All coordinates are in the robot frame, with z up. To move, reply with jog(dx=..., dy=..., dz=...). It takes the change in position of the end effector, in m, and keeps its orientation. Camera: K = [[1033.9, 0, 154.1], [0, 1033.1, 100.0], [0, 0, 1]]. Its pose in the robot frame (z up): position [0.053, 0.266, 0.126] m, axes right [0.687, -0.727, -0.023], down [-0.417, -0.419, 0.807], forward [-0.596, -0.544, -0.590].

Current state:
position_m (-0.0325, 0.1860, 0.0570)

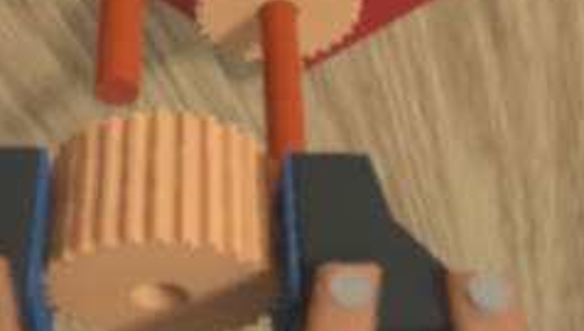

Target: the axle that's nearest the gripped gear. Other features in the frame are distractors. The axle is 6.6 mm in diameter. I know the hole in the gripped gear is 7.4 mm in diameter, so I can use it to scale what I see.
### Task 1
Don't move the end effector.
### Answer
jog(dx=0.0000, dy=0.0000, dz=0.0000)
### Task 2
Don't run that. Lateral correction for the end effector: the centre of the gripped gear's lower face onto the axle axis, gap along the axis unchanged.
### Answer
jog(dx=-0.0040, dy=0.0055, dz=0.0000)
